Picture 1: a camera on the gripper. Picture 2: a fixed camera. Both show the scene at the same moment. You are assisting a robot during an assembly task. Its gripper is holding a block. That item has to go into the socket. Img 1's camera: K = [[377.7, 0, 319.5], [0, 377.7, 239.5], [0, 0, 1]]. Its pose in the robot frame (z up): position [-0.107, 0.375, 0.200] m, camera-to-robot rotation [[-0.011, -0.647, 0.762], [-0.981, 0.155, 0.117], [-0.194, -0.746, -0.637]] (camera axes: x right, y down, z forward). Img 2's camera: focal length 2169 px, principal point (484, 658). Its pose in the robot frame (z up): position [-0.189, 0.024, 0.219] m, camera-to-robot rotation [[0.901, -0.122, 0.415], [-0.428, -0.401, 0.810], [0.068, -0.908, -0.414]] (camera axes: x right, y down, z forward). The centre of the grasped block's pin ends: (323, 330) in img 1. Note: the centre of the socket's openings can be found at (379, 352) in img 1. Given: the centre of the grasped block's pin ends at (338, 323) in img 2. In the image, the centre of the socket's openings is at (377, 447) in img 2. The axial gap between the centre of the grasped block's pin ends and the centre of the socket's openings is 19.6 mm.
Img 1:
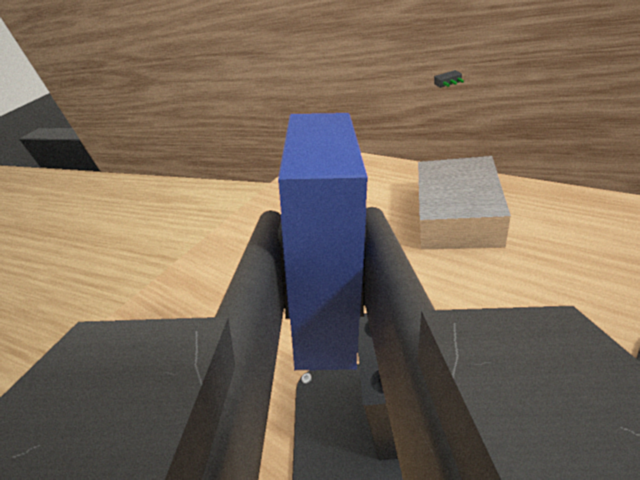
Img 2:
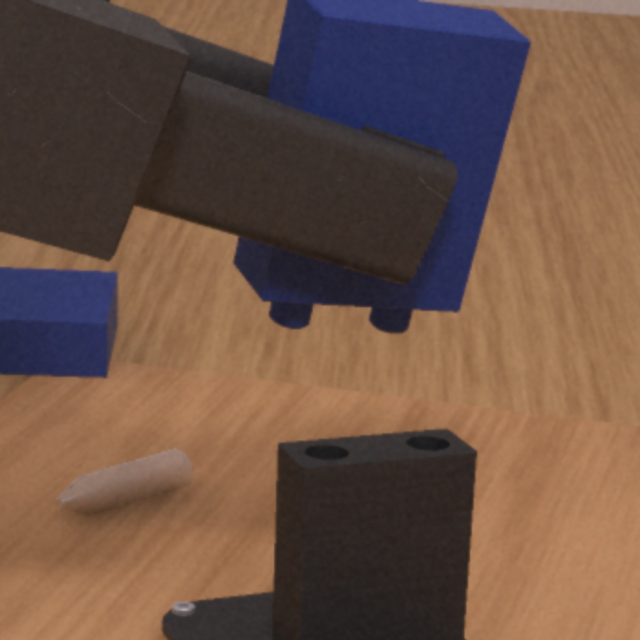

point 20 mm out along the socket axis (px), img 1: (373, 316)
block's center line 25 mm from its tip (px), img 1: (322, 265)
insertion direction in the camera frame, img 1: [0.19, 0.75, 0.64]
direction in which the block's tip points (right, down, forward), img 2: [-0.25, 0.83, 0.50]
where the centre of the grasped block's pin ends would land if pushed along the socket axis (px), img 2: (334, 422)
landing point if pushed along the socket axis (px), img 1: (334, 364)
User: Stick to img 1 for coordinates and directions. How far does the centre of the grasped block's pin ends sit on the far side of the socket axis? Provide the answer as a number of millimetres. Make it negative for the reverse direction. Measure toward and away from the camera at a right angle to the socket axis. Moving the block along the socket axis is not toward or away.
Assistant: -1
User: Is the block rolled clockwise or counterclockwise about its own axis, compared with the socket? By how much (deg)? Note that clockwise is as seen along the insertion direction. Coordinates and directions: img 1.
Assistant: counterclockwise, 0.9 degrees
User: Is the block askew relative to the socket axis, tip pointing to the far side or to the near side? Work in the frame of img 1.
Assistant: near side
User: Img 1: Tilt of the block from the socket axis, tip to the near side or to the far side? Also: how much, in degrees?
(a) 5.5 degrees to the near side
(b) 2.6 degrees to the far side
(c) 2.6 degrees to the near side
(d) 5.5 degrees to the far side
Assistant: a
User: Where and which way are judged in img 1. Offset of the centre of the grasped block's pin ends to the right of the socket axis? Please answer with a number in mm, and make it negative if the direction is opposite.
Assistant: -16
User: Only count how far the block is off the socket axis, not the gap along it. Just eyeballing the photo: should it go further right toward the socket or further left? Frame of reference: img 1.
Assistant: It should go further right.
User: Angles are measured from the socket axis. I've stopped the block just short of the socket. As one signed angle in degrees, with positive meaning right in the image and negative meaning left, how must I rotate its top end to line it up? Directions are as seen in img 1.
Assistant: -11.0°
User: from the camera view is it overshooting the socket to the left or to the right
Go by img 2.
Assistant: to the left
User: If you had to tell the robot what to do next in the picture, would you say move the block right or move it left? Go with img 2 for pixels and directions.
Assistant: I'd say move it right.
